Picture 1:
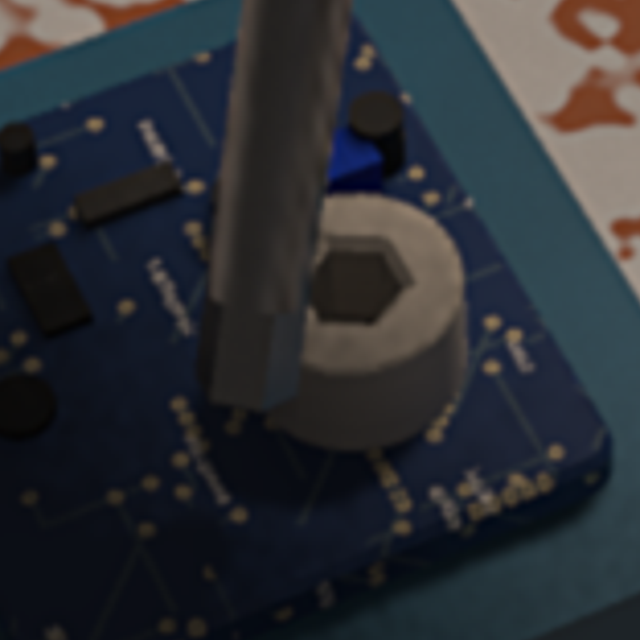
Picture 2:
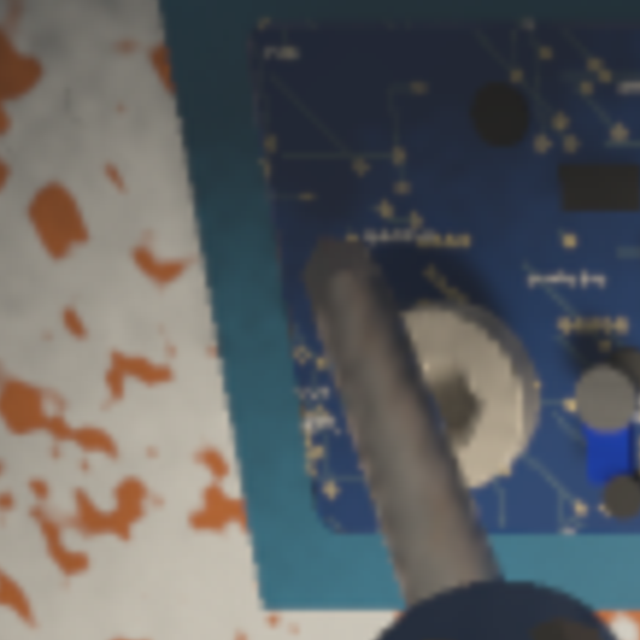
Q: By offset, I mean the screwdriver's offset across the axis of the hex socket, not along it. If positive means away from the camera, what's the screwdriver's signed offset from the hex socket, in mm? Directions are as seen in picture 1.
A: -12.7 mm
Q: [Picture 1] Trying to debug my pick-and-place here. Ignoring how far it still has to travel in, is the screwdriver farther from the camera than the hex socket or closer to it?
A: Closer
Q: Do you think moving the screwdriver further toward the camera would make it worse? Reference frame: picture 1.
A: Yes
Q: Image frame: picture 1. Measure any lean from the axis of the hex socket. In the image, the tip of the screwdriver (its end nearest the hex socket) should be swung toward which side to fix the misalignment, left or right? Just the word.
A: right
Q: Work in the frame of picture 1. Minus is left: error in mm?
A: -10.5 mm
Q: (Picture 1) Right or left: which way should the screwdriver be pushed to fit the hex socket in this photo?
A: It should be pushed to the right.
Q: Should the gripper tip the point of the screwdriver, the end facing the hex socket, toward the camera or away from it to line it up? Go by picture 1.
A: Away from it
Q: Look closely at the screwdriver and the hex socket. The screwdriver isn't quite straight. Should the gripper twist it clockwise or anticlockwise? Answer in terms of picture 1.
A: anticlockwise
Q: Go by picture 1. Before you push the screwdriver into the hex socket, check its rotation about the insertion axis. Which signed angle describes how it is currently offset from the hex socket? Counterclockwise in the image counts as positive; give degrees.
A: -5°
